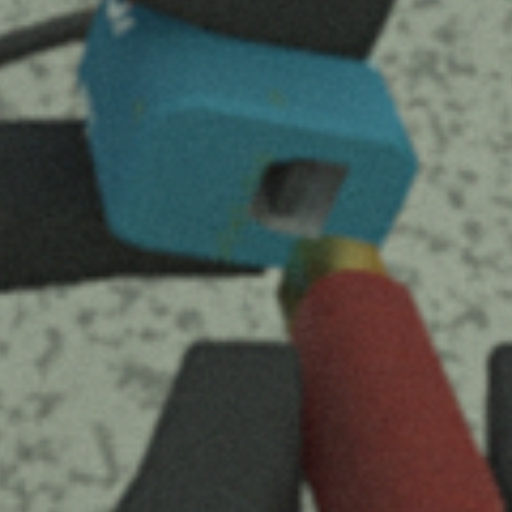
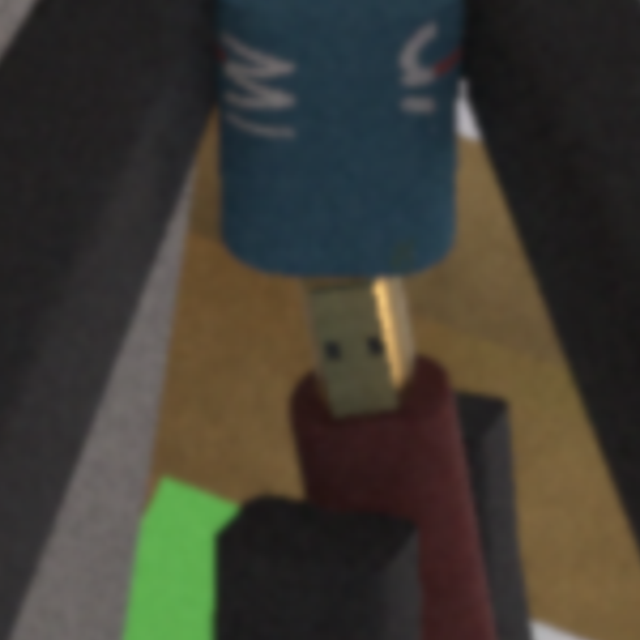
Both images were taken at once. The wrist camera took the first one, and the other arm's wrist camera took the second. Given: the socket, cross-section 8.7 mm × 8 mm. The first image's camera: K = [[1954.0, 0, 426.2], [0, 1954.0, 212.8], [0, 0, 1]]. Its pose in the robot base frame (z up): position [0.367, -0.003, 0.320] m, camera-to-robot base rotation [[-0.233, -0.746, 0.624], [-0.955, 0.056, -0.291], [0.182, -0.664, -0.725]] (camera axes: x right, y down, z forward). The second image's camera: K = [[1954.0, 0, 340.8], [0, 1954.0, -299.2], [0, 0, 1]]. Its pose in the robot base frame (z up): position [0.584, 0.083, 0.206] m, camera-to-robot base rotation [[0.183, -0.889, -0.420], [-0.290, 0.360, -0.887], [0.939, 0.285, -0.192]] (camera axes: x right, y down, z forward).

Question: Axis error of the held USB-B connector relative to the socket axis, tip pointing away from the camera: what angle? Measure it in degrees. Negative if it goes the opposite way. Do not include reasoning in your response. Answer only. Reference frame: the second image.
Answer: 8
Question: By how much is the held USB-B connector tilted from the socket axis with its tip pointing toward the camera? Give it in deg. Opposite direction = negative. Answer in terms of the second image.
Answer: -8
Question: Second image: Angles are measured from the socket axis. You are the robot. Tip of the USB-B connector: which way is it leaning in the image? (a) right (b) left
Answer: b
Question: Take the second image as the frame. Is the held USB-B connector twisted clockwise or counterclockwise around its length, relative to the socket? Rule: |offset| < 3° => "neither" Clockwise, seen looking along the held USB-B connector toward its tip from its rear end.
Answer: neither
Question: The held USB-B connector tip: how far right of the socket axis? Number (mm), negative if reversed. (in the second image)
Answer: -0.3
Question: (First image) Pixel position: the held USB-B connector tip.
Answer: (323, 273)
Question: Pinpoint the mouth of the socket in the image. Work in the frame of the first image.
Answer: (295, 195)
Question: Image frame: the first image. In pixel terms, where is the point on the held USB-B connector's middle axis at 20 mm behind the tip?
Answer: (363, 390)
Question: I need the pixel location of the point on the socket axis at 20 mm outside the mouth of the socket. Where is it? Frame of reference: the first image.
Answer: (345, 336)
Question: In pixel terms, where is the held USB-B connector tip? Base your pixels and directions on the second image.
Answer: (344, 263)
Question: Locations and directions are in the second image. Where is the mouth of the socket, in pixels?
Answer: (348, 151)
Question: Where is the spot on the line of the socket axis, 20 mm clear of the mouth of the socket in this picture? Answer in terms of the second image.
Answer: (347, 349)
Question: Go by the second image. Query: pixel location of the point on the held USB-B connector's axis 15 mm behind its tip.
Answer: (373, 419)
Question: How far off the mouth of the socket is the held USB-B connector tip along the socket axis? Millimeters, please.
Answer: 11.2 mm
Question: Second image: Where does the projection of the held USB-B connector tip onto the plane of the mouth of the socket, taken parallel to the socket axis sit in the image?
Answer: (344, 150)
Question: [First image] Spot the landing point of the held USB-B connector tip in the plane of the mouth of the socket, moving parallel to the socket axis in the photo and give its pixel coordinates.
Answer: (296, 198)
